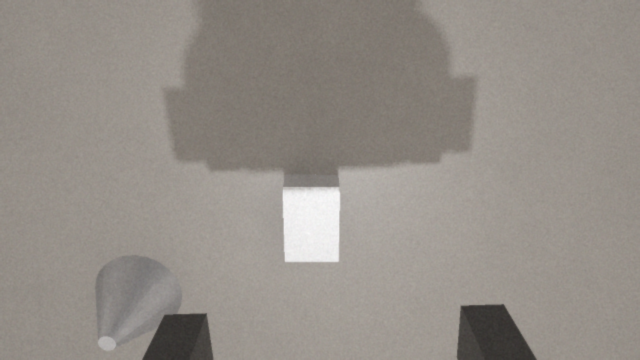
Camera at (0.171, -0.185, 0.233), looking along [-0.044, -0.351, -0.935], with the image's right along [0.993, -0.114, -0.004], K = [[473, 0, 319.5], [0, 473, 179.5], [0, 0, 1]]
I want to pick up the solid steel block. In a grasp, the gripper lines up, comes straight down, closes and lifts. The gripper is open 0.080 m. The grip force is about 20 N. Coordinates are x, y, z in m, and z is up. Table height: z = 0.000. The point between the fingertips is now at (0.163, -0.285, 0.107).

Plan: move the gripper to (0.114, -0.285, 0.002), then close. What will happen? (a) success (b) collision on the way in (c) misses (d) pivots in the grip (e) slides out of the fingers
b
